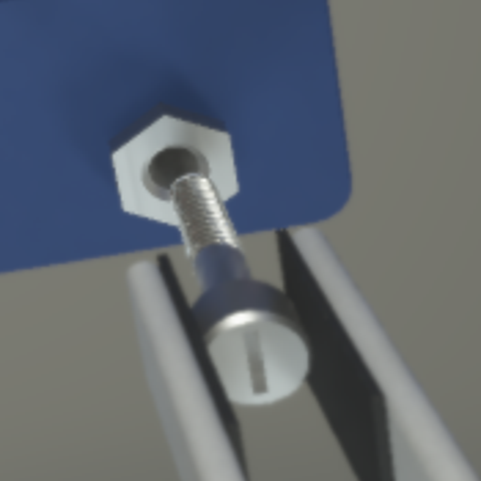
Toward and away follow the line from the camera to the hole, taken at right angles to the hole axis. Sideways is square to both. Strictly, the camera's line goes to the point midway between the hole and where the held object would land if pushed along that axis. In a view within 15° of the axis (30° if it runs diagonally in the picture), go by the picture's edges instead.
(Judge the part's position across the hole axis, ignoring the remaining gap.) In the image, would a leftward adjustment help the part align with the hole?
Yes
